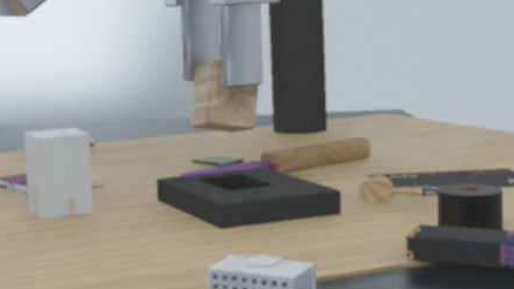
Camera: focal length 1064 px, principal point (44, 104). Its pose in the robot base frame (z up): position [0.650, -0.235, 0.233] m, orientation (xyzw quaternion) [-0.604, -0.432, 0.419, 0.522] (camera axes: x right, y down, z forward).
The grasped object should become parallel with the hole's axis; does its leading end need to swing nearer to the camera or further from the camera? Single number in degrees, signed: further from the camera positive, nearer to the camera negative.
12
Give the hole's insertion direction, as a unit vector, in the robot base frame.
[0.00, 0.00, -1.00]
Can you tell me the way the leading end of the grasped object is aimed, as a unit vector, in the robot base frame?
[0.14, -0.20, -0.97]
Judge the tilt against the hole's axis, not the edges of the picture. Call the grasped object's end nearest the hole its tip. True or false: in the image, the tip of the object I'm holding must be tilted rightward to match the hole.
True
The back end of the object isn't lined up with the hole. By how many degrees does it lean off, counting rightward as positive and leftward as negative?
+7°
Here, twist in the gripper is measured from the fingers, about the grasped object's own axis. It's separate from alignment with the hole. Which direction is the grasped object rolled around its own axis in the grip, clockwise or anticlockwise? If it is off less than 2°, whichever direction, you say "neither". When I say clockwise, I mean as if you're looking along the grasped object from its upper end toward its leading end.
Clockwise
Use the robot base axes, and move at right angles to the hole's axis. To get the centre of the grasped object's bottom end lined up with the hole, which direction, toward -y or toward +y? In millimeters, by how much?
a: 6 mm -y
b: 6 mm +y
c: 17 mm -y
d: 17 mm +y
b
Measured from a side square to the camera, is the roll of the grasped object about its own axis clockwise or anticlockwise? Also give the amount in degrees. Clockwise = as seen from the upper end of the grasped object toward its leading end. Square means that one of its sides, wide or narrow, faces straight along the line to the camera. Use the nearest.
Anticlockwise, 16°
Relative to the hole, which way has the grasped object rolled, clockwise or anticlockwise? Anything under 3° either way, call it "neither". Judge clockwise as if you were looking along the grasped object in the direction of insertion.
Clockwise
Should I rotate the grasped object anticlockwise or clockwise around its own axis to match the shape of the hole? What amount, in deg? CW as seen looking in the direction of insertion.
Anticlockwise, 10°
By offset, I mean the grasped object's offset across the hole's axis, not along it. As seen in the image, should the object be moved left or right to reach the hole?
Right
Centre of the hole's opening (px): (234, 182)
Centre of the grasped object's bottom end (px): (221, 128)
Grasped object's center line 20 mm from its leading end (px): (224, 93)
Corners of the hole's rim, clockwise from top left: (196, 179), (240, 174), (275, 185), (228, 190)
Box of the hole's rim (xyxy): [196, 174, 275, 190]
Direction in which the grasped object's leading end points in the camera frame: [-0.10, 0.99, -0.09]
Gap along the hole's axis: 31 mm
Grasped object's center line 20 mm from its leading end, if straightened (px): (220, 92)
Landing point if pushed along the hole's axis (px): (223, 182)
